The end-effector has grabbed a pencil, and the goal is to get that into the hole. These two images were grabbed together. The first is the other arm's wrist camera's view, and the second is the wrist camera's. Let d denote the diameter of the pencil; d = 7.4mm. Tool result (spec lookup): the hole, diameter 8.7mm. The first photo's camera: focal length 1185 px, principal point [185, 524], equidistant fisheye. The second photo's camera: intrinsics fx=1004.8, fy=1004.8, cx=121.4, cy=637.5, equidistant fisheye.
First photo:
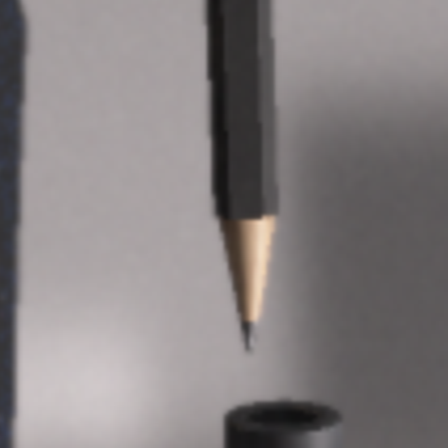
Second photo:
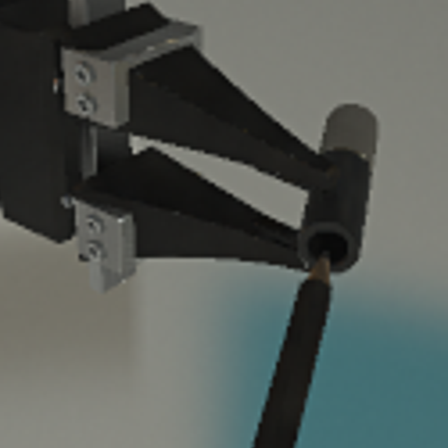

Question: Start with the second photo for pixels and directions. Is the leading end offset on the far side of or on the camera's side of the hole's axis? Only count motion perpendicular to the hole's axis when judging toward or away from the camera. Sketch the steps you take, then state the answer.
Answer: The second photo: leading end at [326, 251], hole at [328, 248]
The first photo: leading end at [249, 352], hole at [282, 414]
Let g be the gap along the axis, d the offset away from the second photo's camera, and s the offset to the right in the second photo
s ≈ -0.3 mm
In the second photo it looks 0.7 mm out along the axis: 0.53 g + 0.85 d = 0.7
In the first photo it looks 7.1 mm out along the axis: 0.97 g - 0.01 d + 0.25 s = 7.1
Solving: g = 7.4 mm, d = -3.8 mm
Answer: camera's side
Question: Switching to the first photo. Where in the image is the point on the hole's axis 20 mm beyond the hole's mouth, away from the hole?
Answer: [281, 243]
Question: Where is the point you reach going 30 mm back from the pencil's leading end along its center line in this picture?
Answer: [241, 91]
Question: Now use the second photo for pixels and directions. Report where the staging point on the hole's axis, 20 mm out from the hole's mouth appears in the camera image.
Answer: [317, 299]
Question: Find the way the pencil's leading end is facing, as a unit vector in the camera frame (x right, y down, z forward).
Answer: [0.28, -0.78, 0.55]
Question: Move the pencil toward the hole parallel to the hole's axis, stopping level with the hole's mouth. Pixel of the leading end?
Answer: [329, 234]
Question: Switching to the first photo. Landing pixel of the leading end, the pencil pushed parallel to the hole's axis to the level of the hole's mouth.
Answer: [250, 414]
